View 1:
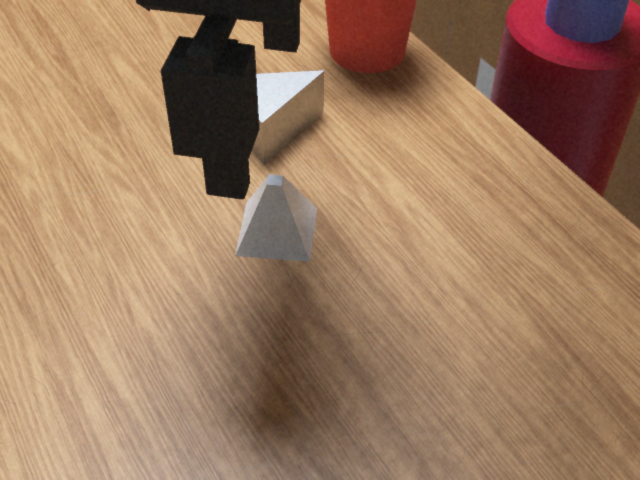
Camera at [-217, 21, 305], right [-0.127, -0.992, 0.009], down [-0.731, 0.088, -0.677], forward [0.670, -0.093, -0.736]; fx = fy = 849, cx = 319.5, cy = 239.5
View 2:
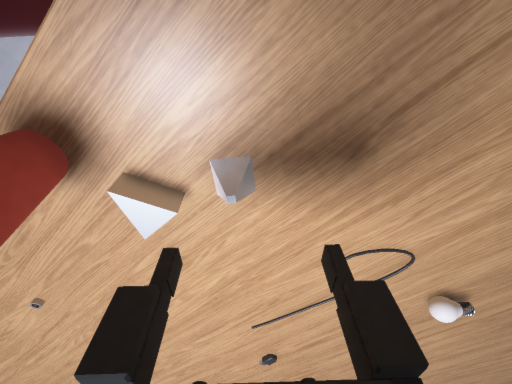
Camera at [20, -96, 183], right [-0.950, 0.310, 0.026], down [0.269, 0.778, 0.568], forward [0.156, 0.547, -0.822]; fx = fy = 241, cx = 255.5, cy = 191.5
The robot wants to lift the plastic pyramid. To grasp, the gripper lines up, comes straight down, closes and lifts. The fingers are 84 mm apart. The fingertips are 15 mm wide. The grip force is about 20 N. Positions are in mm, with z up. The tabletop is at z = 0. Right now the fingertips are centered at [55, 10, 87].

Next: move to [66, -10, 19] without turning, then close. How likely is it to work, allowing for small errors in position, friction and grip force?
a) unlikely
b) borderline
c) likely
c

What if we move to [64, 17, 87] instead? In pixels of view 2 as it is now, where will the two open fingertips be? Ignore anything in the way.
[173, 266] and [309, 263]

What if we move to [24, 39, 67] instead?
[246, 249] and [365, 247]
